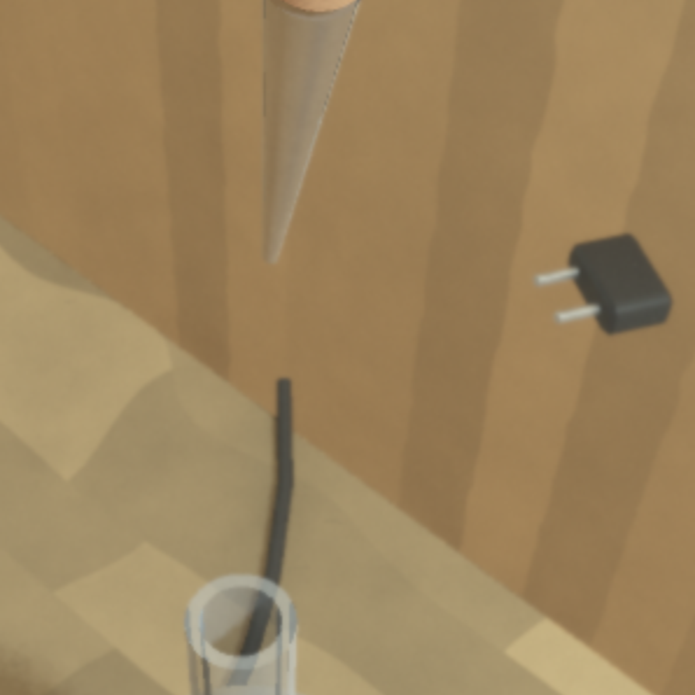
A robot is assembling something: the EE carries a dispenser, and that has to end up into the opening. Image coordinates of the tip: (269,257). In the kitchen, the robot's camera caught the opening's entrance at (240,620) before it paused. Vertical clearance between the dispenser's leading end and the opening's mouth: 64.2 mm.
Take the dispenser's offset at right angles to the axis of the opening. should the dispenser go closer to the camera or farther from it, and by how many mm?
closer to the camera, 2 mm
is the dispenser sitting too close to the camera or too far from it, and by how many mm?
too far from the camera, 2 mm
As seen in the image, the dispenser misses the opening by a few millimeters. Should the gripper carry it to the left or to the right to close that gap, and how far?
To the left, 4 mm
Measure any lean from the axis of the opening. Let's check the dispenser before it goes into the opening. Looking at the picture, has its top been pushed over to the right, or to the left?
Right
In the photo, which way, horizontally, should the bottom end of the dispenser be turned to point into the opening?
Right
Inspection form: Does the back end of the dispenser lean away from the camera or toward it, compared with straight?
The back end leans 10° toward the camera.
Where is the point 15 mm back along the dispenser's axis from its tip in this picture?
(285,154)
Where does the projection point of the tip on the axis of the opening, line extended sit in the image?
(231,272)
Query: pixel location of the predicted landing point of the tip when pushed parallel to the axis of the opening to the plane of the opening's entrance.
(268,608)
